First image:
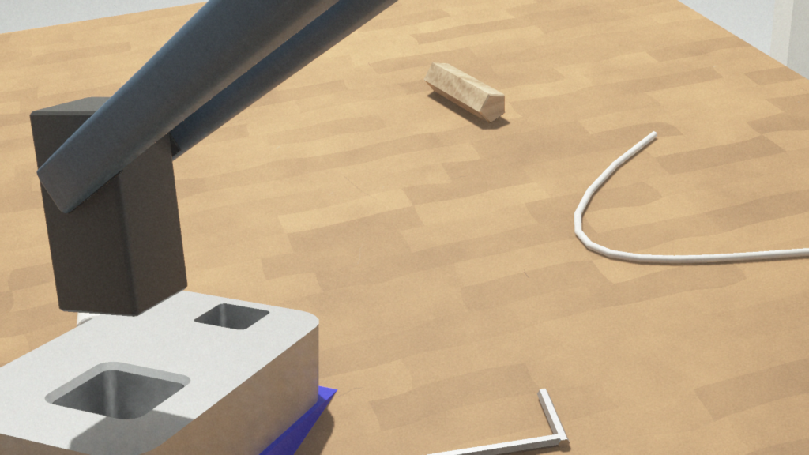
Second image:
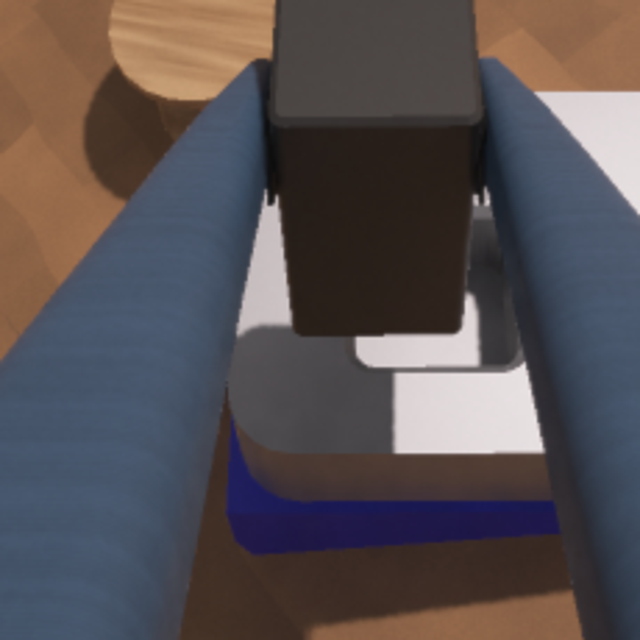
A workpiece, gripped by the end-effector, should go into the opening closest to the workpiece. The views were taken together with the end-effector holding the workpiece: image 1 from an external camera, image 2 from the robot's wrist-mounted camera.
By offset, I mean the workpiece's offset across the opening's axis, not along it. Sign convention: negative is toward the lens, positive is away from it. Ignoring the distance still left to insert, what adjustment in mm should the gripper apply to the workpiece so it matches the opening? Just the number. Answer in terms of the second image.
12.3
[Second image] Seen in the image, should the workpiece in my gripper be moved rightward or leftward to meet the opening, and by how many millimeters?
Rightward, 10.3 mm
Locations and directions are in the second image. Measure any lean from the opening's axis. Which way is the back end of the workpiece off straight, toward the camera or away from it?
Away from the camera, by 6°.
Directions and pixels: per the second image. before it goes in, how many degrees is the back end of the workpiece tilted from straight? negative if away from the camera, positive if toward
-6°
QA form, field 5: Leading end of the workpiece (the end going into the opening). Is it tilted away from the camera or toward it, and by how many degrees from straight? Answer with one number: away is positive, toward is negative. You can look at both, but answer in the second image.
-6°
